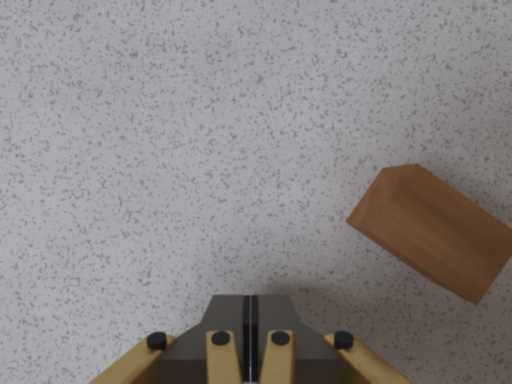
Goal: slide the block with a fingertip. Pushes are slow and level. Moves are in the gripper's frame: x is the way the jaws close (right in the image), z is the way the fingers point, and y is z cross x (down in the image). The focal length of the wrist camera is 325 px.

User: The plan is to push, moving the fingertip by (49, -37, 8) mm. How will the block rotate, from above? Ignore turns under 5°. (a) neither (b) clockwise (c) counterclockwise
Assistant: b
